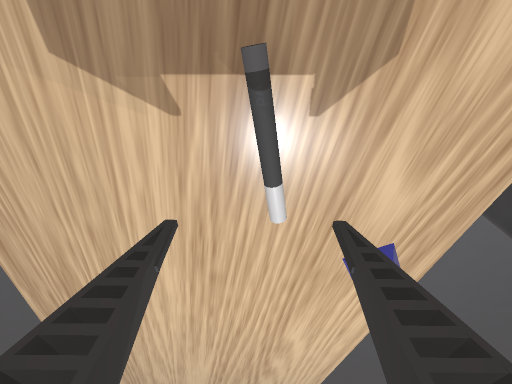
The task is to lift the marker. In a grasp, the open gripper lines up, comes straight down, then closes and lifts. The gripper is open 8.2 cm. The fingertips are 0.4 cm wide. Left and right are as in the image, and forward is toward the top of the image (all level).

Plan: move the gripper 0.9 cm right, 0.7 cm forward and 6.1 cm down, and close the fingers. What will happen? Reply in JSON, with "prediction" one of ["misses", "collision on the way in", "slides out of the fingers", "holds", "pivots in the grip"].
{"prediction": "misses"}
